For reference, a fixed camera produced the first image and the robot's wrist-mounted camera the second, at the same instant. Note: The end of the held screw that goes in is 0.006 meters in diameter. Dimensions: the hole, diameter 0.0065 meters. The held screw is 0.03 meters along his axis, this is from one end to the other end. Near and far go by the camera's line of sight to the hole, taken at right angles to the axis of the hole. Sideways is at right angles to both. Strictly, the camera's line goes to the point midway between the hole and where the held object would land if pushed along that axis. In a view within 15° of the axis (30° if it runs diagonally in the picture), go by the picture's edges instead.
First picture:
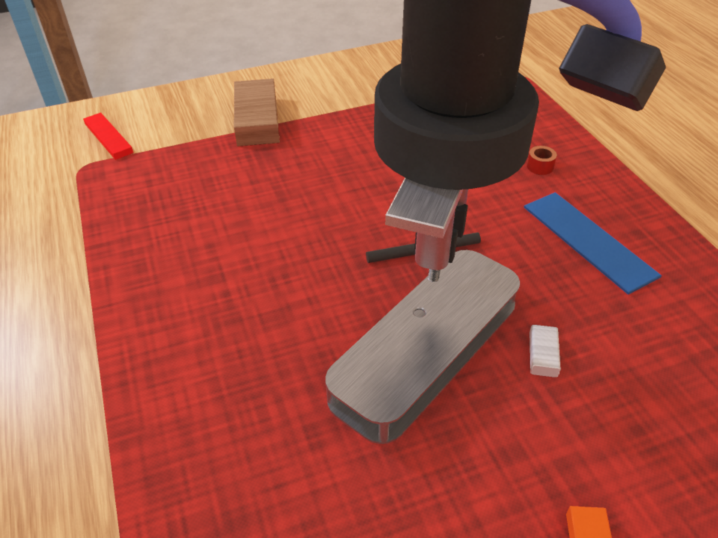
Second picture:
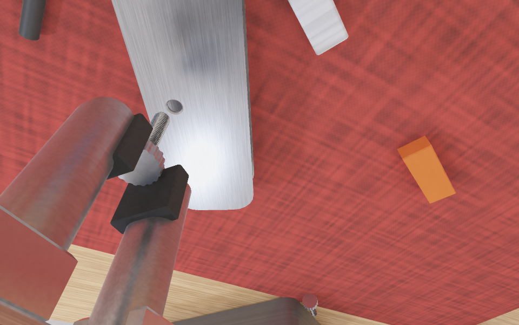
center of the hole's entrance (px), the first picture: [419, 312]
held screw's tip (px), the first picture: [433, 278]
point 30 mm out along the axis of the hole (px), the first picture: [422, 273]
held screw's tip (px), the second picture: [162, 118]
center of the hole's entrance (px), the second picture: [174, 107]
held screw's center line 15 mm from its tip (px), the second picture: [150, 139]
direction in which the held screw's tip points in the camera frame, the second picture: [-0.01, -0.59, 0.81]
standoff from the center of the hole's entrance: 21 mm
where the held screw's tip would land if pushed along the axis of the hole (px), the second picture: [174, 90]
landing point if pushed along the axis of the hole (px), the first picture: [430, 305]
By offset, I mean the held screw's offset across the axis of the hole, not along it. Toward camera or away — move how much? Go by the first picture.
6 mm toward the camera.
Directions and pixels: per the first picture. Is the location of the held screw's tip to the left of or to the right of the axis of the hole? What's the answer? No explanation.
right
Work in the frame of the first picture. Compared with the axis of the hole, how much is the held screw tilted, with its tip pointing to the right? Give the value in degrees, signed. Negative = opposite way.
-3.6
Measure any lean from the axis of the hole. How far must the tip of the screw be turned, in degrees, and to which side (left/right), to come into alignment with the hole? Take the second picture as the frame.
1.9 degrees, left
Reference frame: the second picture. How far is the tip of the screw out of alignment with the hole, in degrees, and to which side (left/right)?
1.9 degrees, right
